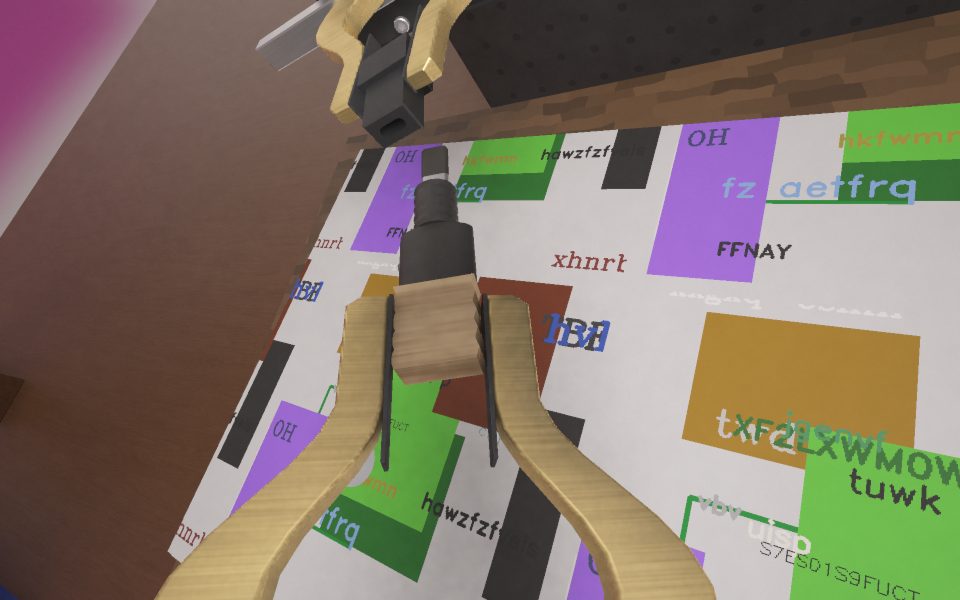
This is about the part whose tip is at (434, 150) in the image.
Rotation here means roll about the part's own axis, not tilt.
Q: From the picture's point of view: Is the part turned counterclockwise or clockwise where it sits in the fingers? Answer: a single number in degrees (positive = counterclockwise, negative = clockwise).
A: 14

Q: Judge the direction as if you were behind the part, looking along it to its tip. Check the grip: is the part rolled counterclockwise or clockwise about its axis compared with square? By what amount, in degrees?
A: counterclockwise, 14°

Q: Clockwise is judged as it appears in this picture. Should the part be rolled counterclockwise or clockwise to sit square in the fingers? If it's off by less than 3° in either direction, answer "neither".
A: clockwise
